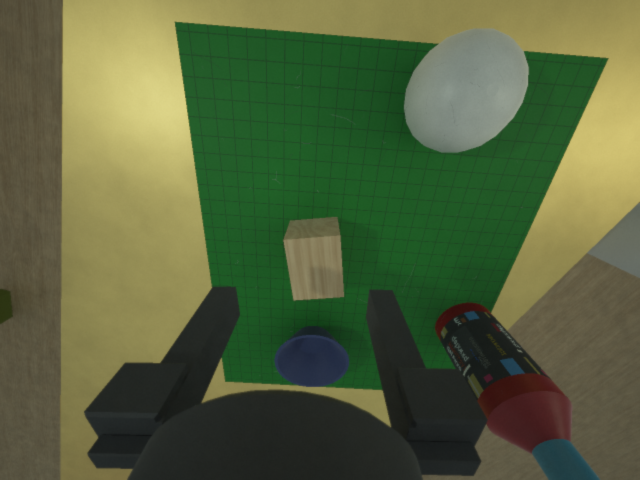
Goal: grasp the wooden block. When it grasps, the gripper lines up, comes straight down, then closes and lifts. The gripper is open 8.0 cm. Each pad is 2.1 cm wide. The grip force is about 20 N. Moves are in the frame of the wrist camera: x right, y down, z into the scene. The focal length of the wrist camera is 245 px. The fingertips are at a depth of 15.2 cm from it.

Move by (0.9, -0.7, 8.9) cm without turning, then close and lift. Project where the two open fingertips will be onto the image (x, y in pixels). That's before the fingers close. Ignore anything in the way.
(277, 270) and (359, 272)

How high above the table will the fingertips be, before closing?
2.6 cm

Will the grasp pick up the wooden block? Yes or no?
Yes
